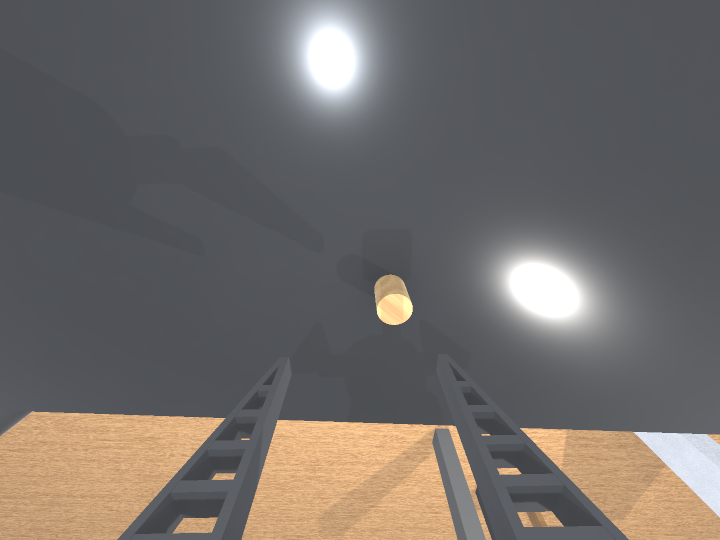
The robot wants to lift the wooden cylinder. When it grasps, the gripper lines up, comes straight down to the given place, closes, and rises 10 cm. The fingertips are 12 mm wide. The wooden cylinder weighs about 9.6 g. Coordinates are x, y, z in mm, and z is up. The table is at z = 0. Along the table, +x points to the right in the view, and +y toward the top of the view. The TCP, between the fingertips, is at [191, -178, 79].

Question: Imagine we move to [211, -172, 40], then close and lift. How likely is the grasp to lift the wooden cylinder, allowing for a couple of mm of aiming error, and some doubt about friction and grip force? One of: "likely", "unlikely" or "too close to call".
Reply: unlikely

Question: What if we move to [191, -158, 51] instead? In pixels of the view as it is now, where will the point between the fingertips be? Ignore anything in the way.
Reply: [363, 307]
